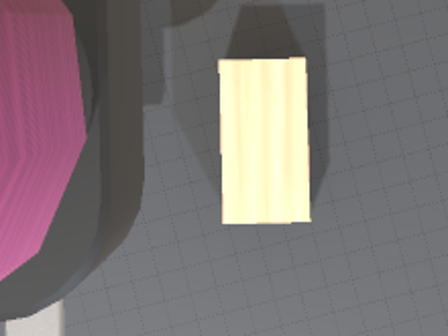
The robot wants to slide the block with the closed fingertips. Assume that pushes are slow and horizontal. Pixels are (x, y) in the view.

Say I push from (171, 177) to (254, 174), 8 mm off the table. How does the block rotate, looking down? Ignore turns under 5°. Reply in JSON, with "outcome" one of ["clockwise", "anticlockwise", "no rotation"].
{"outcome": "anticlockwise"}
